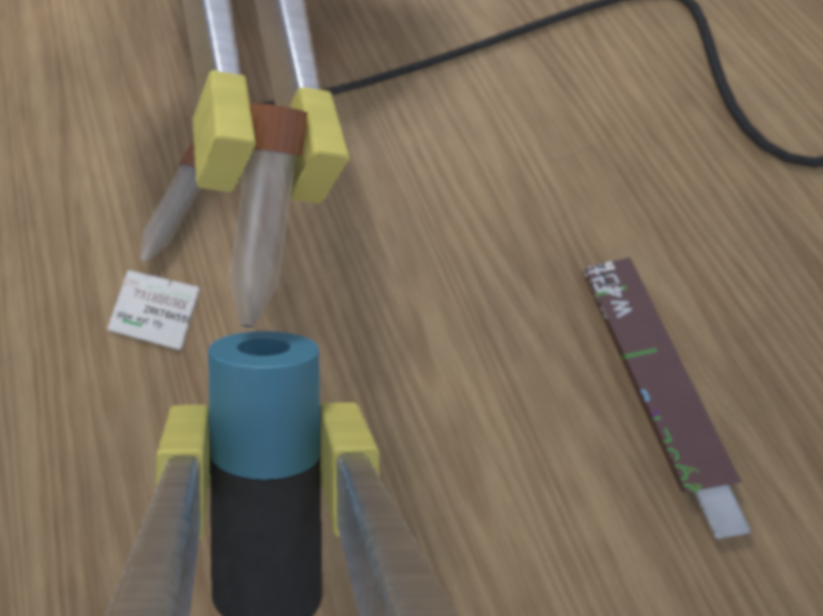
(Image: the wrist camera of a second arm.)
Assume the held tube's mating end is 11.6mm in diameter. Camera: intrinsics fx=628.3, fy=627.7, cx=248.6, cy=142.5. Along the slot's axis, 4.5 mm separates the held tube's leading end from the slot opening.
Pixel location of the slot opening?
(263, 346)
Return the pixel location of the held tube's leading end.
(247, 326)
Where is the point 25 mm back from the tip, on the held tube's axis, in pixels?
(262, 221)
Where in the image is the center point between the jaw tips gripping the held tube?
(273, 172)
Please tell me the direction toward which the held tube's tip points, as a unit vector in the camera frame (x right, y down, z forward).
[-0.14, 0.99, -0.04]
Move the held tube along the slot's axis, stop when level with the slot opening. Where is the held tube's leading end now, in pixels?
(247, 345)
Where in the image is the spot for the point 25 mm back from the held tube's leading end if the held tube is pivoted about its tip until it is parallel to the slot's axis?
(245, 220)
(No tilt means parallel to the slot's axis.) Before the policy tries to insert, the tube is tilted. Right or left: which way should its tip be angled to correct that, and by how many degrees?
Right, 9 degrees
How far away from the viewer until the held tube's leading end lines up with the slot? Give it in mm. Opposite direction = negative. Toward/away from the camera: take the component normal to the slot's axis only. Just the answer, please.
-1.2
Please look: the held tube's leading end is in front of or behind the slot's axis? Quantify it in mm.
1.2 mm behind
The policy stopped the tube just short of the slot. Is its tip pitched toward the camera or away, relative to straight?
Its tip is pitched toward the camera.
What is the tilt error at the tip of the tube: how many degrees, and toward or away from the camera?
2° toward the camera
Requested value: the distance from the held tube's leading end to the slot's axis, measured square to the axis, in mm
4.0
